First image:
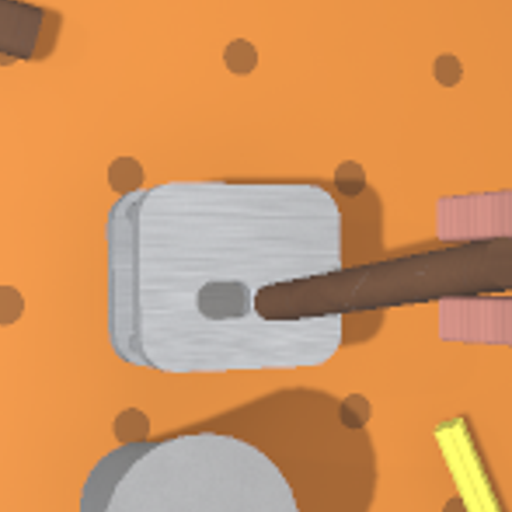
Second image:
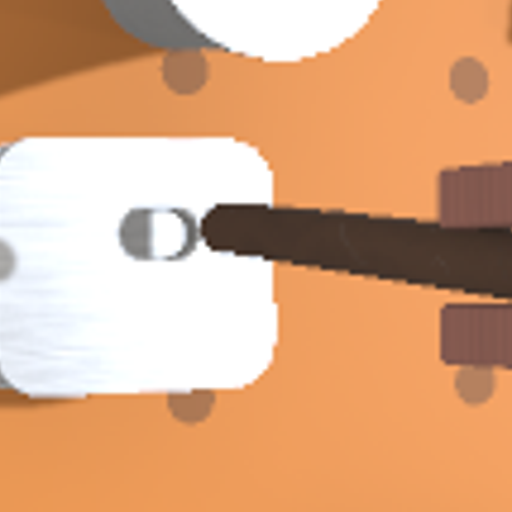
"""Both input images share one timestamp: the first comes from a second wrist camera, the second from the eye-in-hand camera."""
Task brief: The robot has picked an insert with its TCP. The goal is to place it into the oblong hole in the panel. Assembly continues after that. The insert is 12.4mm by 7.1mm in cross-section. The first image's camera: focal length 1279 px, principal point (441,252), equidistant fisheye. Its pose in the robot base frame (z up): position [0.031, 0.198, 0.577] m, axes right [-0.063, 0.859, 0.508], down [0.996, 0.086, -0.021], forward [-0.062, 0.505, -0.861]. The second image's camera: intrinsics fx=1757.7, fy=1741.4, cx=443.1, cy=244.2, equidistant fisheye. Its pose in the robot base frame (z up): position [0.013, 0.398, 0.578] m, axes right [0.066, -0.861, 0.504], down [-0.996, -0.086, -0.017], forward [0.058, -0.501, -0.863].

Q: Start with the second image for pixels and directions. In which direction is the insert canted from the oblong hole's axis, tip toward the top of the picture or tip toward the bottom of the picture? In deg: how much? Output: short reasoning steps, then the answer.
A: Tip at (239,228)
50 mm back along its center line: (412,250)
If it were straight, that would be at (409,217)
The difference has a component of 33.4 px toward the bottom of the picture
At about 8.4 px/mm, that's 33.4 / 8.4 = 4.0 mm
Its tail end leans asin(4.0 / 50) = 5° that way, so its tip points toward the top of the picture
Final answer: up, 5°

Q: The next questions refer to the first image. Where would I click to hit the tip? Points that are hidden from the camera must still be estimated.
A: (283,302)

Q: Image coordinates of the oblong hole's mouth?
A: (226,300)

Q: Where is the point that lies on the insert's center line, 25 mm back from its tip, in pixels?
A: (337,292)

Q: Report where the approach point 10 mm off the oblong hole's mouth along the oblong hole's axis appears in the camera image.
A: (243,300)

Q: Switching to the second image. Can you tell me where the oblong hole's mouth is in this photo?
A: (159,233)

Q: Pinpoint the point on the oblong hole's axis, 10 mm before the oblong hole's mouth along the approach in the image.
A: (183,231)

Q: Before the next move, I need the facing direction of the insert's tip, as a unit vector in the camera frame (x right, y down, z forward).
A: [-0.51, -0.06, 0.86]

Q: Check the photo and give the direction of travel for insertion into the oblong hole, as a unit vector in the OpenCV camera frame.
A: [-0.50, 0.02, 0.86]

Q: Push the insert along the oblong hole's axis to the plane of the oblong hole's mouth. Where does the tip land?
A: (160,233)

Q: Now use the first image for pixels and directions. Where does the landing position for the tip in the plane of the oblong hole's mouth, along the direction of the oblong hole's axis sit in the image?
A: (226,300)
